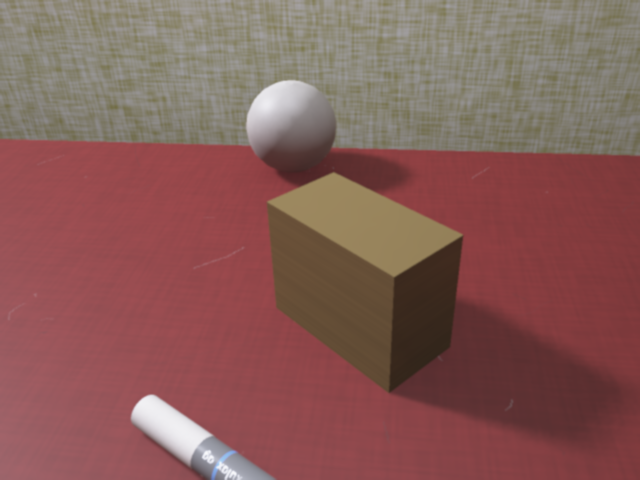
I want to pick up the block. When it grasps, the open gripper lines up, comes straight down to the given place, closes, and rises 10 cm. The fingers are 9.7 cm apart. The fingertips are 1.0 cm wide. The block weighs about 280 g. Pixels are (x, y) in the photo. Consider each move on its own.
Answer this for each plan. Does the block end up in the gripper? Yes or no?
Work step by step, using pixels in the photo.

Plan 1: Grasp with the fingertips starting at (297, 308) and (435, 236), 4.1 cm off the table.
Way in: clear.
The fingers overlap it by 3.1 cm from their tips.
Width at the pads: 4.7 cm
Once gripped, the pads press on it head-on.
Weight: about 280 g
Center of mass: (359, 275), 0.6 cm horizontally from the middle of where it's gripped
The pads can hold that.
Answer: Yes

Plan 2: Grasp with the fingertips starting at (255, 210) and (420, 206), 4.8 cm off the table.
Way in: clear.
The fingers overlap it by 2.3 cm from their tips.
They meet a corner or a slope.
That's too steep for friction to hold.
Answer: No

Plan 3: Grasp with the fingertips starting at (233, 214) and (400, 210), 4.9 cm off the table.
Way in: clear.
The fingers overlap it by 2.3 cm from their tips.
They meet a corner or a slope.
That's too steep for friction to hold.
Answer: No
